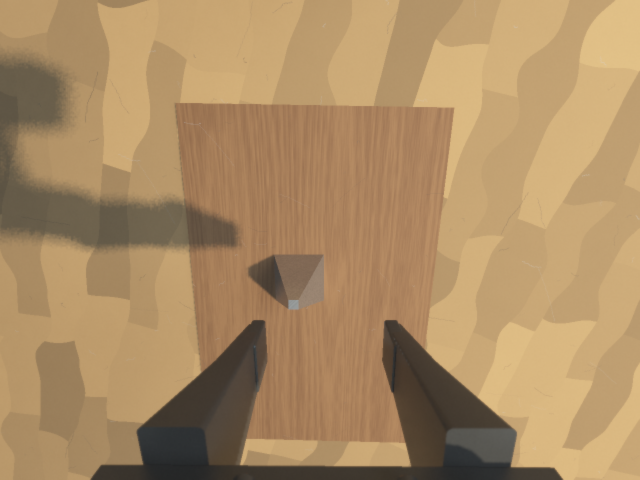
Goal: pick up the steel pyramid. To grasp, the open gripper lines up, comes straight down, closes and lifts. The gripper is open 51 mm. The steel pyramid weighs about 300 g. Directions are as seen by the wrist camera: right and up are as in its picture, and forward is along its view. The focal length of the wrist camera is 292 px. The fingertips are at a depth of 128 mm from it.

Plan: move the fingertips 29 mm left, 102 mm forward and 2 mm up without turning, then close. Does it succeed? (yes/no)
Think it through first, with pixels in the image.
Open fingertips: [253, 293] and [317, 293]
Their height above the table: 30 mm
Way in: clear.
The fingers overlap it by 22 mm from their tips.
Width at the pads: 21 mm
Once gripped, the pads press on it about 20° from head-on.
Weight: about 300 g
Center of mass: [297, 284], 1 mm horizontally from the middle of where it's gripped
The pads can hold that.
Answer: yes

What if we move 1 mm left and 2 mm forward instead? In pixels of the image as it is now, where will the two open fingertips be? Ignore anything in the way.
[264, 339] and [379, 339]

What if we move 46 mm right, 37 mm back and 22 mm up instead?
[393, 312] and [557, 312]

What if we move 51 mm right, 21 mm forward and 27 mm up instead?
[373, 274] and [473, 273]

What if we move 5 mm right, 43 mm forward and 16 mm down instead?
[288, 343] and [375, 343]

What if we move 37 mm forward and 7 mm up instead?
[278, 306] and [368, 306]

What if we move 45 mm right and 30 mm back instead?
[385, 371] and [537, 372]

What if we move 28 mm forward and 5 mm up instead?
[276, 313] and [371, 313]
